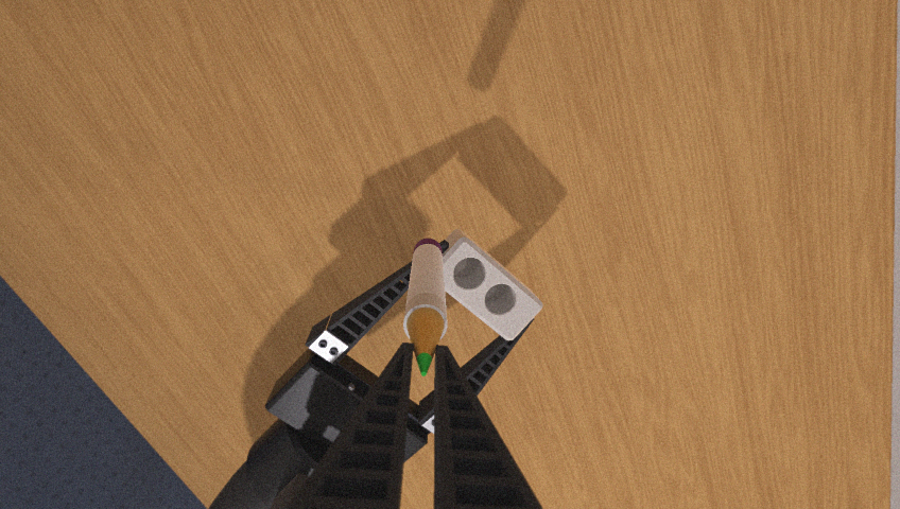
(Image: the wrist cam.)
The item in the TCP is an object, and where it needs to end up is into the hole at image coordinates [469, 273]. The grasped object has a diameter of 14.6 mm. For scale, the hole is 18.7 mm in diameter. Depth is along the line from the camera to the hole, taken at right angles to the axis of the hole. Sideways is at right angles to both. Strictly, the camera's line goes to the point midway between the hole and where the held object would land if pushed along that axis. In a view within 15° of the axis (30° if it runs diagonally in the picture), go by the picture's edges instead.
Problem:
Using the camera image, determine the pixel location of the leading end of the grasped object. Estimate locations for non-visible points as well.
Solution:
[427, 251]
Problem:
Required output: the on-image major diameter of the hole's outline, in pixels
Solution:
33 px
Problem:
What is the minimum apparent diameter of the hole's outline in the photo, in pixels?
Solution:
31 px
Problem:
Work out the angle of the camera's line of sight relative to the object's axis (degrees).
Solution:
15 degrees
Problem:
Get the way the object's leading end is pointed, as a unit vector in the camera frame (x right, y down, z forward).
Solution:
[-0.03, -0.26, 0.97]
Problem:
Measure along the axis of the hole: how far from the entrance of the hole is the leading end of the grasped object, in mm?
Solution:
18.1 mm
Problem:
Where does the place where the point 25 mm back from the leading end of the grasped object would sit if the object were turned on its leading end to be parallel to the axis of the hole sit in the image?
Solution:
[434, 265]
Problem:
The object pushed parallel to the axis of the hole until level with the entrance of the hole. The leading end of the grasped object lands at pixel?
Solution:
[424, 242]
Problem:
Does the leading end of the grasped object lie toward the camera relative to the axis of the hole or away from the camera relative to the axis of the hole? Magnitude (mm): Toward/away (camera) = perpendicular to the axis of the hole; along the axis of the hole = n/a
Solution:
Toward, 28.9 mm
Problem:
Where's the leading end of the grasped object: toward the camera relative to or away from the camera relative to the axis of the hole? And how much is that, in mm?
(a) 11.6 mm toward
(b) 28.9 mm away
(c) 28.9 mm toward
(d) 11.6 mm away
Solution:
c
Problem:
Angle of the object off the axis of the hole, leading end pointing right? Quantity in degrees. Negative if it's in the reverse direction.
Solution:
6
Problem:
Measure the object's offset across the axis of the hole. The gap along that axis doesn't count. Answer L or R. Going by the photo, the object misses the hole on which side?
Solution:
L
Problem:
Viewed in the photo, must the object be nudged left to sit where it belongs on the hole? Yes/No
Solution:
No
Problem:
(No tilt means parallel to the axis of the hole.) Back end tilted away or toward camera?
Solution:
toward
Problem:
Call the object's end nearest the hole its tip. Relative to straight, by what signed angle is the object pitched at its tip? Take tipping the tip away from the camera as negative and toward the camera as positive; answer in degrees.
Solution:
-4°
